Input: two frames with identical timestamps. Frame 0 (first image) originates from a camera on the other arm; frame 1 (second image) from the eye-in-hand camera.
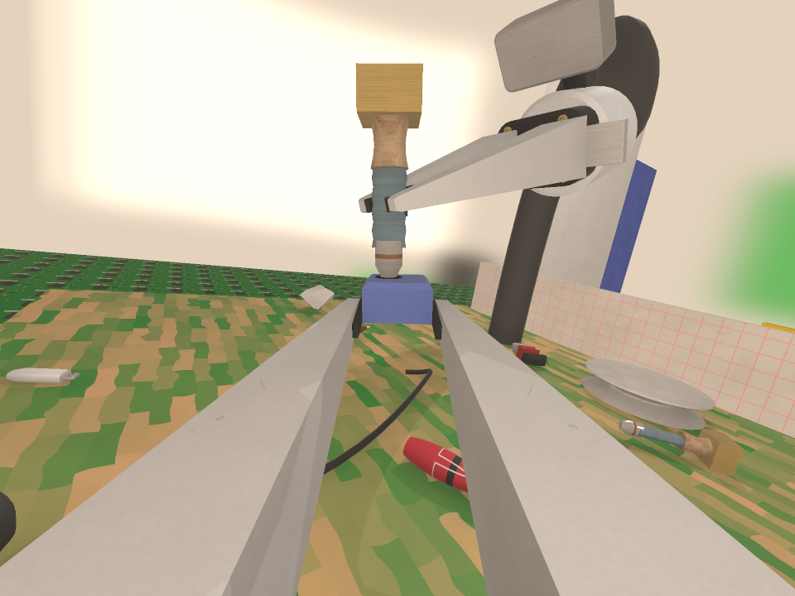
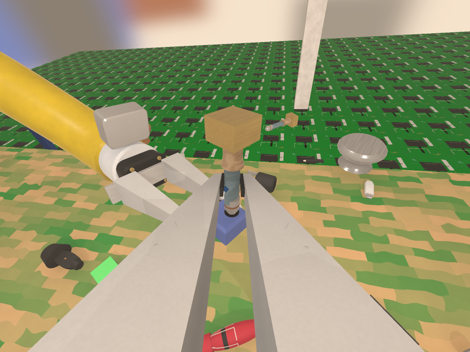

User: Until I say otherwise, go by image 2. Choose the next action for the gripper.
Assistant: It's lined up and straight, so slide it straight in.
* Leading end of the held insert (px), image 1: (388, 276)
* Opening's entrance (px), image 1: (388, 276)
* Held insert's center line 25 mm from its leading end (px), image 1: (389, 217)
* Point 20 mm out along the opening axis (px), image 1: (389, 229)
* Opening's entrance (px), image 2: (231, 211)
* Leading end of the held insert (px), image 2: (231, 211)
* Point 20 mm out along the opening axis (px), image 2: (231, 192)
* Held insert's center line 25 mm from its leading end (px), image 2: (232, 186)
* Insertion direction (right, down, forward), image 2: [-0.01, 0.81, 0.59]
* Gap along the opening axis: 0.2 mm
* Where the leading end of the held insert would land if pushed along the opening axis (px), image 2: (231, 211)
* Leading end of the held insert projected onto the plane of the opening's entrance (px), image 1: (388, 276)
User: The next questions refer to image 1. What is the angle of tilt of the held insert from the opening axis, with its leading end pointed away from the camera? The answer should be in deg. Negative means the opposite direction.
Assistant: 0
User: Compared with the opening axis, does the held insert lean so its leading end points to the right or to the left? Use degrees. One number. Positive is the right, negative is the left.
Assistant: 0
